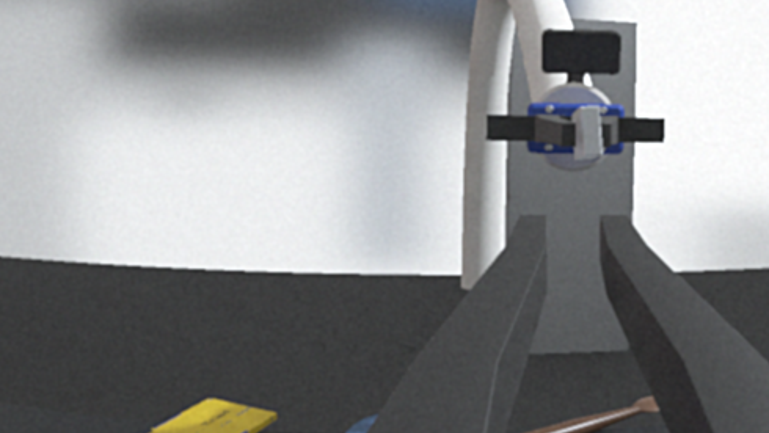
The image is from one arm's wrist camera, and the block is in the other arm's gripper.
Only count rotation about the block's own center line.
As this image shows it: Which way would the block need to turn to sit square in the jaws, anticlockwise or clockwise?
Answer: clockwise
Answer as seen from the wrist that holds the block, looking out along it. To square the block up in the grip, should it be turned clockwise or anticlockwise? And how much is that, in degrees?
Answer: anticlockwise, 5 degrees
